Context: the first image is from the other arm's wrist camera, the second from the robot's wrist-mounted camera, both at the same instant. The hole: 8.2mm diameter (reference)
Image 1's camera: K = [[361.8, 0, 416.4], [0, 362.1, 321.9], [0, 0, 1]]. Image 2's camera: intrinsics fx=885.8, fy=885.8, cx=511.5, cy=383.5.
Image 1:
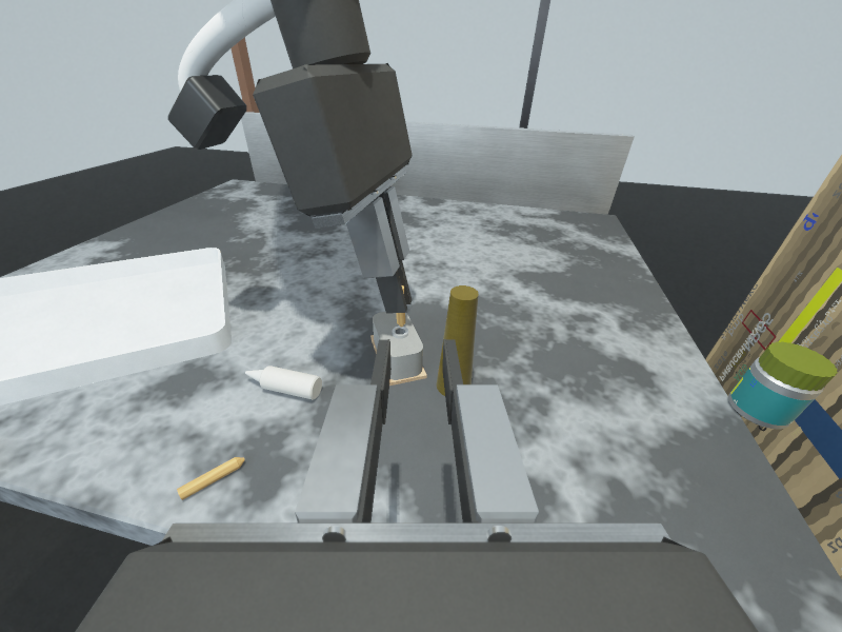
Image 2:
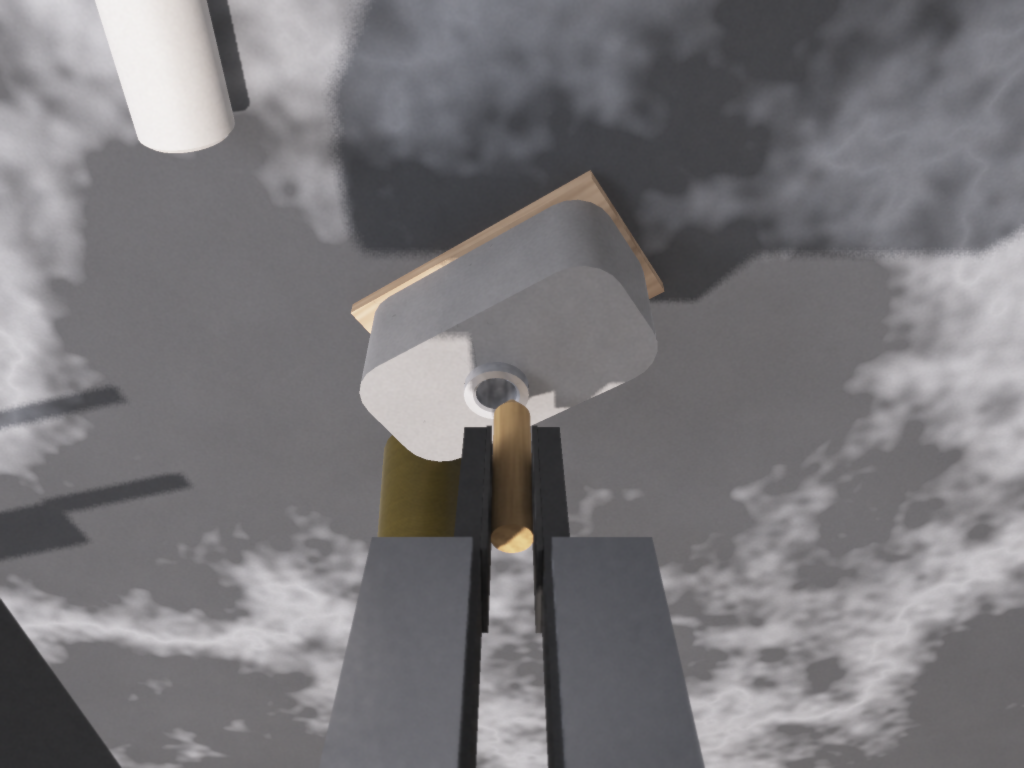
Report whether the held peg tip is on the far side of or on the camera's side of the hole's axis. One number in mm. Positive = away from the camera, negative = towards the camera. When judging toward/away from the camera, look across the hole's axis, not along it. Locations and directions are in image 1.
+3
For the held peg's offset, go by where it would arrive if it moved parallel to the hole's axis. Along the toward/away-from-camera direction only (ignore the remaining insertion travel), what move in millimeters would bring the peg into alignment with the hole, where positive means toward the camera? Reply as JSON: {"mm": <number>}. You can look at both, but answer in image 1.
{"mm": 3}
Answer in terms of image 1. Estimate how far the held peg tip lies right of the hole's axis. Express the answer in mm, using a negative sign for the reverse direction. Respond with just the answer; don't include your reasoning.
+1
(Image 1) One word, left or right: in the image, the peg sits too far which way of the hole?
right
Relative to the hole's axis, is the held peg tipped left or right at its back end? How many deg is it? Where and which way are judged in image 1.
3° left
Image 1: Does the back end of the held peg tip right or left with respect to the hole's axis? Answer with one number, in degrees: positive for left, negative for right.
+3
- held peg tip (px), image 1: (401, 326)
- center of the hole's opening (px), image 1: (400, 330)
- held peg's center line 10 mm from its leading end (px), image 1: (400, 316)
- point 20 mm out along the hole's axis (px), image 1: (400, 309)
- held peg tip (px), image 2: (512, 402)
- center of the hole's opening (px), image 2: (496, 395)
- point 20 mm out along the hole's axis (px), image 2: (494, 469)
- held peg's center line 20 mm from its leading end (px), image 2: (512, 473)
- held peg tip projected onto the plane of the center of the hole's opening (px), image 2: (512, 395)
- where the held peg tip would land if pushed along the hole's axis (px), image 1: (401, 328)
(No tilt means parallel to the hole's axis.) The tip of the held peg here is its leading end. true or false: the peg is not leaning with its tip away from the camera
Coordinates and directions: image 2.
false
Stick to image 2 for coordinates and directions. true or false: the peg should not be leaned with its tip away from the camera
true
